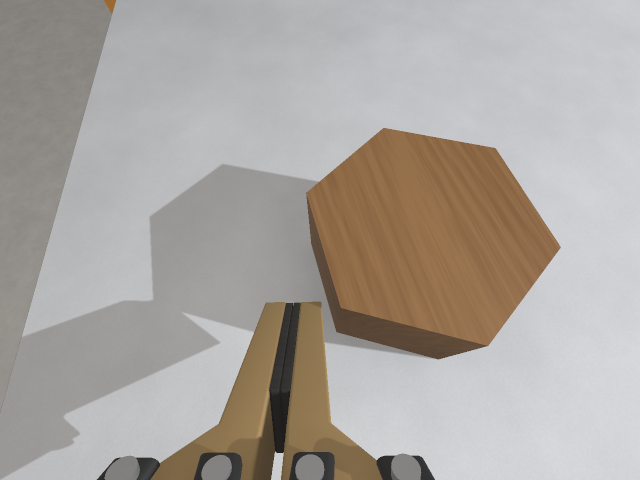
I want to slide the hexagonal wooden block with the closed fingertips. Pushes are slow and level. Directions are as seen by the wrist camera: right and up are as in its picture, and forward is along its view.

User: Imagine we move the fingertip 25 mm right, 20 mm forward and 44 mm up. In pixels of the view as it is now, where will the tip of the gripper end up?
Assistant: [362, 203]

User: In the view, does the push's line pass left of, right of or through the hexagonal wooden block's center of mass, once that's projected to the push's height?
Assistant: Left of it

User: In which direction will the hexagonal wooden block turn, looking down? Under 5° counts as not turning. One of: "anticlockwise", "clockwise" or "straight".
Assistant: clockwise

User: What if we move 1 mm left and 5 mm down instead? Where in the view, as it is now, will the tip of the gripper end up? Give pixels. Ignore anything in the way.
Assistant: [290, 342]

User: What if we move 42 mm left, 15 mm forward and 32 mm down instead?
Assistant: [187, 400]
